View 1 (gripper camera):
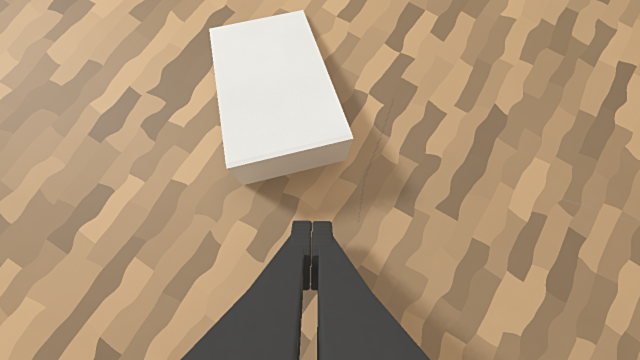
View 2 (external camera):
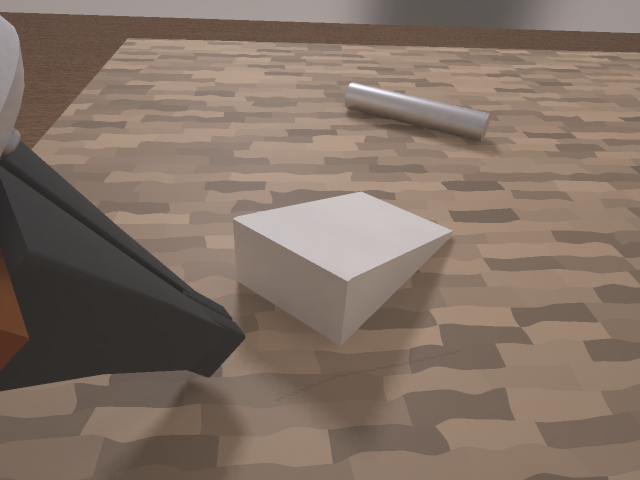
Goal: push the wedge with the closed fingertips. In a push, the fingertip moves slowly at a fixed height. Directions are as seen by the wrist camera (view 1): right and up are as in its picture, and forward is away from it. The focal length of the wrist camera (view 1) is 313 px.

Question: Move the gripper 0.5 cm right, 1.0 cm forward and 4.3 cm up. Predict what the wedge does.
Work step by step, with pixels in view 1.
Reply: The push goes from (311, 237) to (324, 134).
In view 1, it goes mostly up.
The center of mass is at (278, 104).
The push's line passes right of the center of mass.
Pushing up, right of the center of mass, turns it counterclockwise.
Answer: It slides, and turns counterclockwise by about 15° (seen from above).
